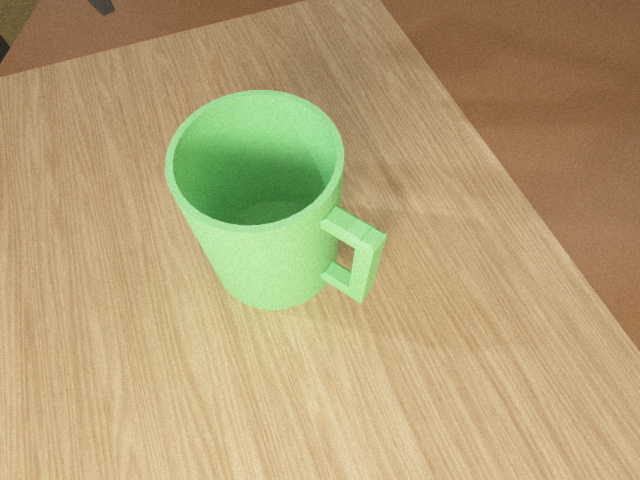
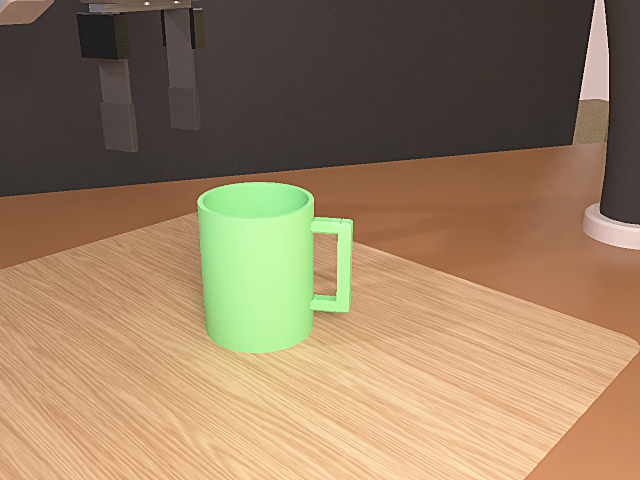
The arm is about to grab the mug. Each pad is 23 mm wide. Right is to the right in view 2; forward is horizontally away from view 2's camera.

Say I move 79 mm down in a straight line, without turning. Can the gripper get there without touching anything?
Yes.
